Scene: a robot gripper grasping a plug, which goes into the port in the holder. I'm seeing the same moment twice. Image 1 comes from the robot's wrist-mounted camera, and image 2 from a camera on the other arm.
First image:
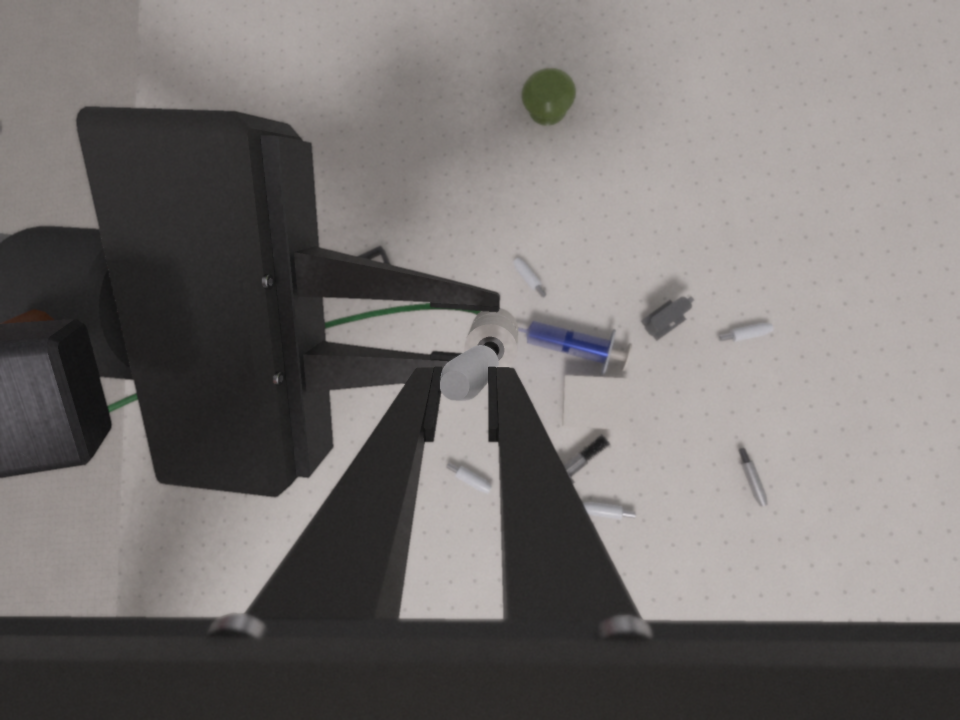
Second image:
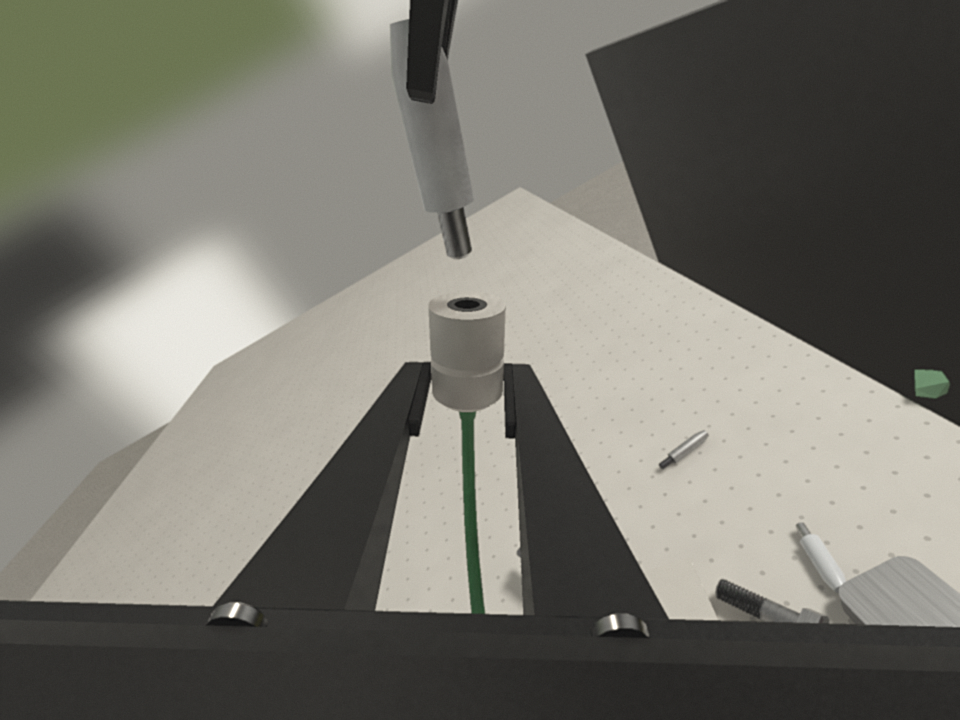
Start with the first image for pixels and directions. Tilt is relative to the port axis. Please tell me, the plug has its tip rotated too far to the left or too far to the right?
Too far to the right.
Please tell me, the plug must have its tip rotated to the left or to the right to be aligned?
To the left.
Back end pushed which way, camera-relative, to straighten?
Away from the camera.
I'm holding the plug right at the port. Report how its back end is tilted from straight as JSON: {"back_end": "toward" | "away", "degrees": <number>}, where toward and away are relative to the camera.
{"back_end": "toward", "degrees": 10}
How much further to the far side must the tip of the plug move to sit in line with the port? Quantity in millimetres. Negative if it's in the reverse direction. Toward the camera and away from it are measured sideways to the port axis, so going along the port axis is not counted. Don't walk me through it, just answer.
1
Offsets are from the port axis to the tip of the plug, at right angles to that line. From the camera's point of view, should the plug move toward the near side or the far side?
Toward the far side.
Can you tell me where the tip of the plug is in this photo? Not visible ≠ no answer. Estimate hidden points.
(487, 357)
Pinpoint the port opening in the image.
(490, 349)
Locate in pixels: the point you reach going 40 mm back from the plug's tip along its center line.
(455, 384)
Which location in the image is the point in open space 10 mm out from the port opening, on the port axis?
(488, 360)
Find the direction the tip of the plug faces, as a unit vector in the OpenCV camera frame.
[0.19, -0.15, 0.97]
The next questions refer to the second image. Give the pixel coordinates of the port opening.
(467, 304)
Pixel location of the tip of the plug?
(460, 255)
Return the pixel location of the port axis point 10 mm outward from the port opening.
(466, 260)
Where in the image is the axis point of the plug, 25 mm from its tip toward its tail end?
(432, 127)
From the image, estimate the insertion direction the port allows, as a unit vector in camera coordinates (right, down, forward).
[-0.01, 0.89, 0.46]
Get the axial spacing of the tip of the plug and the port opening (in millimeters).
11 mm
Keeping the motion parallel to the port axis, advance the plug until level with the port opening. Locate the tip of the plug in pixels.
(460, 304)
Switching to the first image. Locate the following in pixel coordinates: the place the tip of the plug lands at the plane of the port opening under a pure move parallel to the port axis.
(490, 345)
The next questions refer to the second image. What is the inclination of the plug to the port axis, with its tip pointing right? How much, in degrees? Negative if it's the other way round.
11
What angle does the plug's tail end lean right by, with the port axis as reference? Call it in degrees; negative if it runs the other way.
-11
